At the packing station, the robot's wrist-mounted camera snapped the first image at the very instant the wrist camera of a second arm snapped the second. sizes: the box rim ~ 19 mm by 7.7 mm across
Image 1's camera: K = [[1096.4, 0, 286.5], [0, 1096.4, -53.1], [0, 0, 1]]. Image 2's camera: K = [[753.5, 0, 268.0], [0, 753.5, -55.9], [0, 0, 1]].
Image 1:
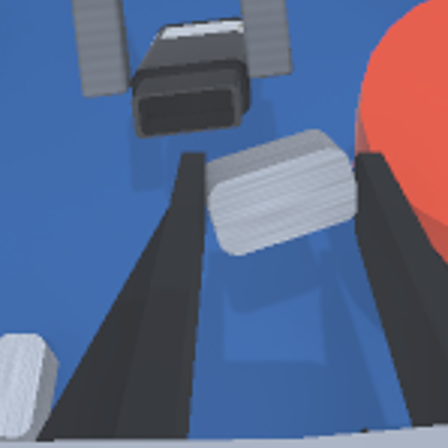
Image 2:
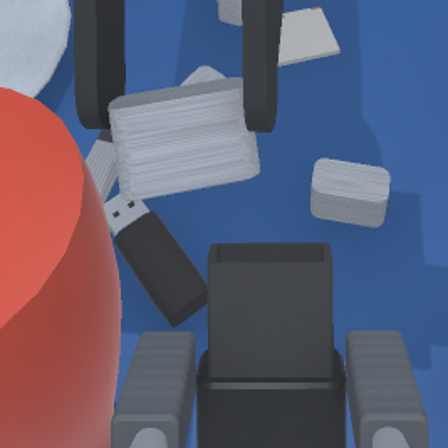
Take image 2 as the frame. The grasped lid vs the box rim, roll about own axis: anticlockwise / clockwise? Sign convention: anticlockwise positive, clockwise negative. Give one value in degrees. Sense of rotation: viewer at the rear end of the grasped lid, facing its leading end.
9
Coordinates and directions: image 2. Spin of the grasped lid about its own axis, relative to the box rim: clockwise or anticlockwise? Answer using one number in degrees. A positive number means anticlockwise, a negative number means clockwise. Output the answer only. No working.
9
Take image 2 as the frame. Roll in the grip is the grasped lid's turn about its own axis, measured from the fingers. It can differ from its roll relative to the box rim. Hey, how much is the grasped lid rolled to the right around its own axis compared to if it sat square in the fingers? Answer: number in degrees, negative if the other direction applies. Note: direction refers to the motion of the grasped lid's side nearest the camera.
16
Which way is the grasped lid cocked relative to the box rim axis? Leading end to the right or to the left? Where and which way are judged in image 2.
right
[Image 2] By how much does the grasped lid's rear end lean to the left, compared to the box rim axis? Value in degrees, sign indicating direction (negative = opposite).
8
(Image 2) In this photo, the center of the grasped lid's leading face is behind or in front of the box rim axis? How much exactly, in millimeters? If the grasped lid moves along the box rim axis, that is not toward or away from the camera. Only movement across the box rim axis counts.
behind, 12 mm
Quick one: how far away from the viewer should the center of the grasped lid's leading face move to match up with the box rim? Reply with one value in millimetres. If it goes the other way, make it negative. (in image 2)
-12
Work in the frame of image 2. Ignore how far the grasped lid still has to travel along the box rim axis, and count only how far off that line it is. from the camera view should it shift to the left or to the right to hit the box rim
to the right
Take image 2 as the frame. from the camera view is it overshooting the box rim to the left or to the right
to the left
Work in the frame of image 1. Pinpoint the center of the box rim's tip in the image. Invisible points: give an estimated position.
(186, 111)
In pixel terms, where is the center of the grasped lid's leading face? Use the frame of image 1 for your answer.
(270, 177)
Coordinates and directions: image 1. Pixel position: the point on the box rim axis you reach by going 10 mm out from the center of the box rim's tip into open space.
(183, 124)
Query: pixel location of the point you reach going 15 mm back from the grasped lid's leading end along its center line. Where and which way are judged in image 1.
(284, 201)
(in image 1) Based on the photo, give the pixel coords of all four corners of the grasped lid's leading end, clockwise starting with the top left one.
(195, 165), (325, 124), (343, 190), (214, 232)
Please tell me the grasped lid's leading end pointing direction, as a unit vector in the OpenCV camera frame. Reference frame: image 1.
[-0.17, -0.04, 0.99]
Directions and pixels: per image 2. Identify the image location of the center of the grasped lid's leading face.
(191, 179)
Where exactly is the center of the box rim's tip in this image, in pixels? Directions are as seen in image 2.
(269, 252)
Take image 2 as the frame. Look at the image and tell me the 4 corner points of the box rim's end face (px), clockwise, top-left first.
(210, 243), (329, 242), (333, 262), (206, 263)
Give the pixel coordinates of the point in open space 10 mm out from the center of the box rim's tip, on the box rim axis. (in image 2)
(269, 188)
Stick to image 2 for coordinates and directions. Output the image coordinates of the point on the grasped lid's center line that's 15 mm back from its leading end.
(178, 92)
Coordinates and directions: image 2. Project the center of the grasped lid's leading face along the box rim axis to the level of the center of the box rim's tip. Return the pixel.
(191, 225)
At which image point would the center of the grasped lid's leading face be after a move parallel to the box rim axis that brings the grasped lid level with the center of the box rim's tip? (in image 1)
(269, 166)
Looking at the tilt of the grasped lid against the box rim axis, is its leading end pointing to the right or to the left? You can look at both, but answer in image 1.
left
